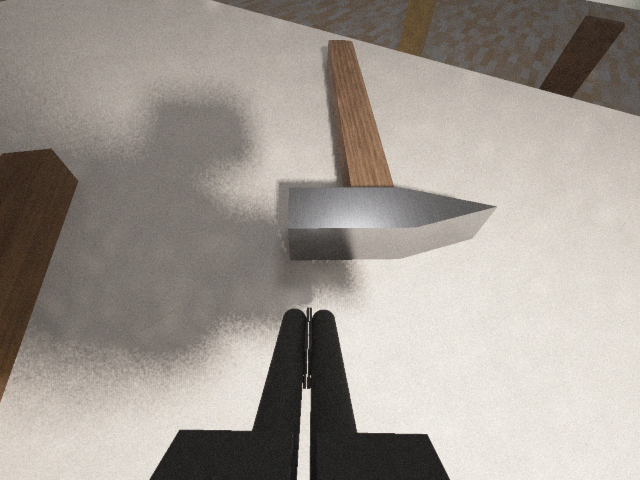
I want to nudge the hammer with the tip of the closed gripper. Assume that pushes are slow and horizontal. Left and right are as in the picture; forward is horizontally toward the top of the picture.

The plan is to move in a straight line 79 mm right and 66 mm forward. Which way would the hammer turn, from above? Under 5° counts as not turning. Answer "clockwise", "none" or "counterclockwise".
counterclockwise

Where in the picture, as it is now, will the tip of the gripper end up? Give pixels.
(447, 213)

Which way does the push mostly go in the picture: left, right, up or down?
right

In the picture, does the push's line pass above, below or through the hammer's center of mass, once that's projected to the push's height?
Below it
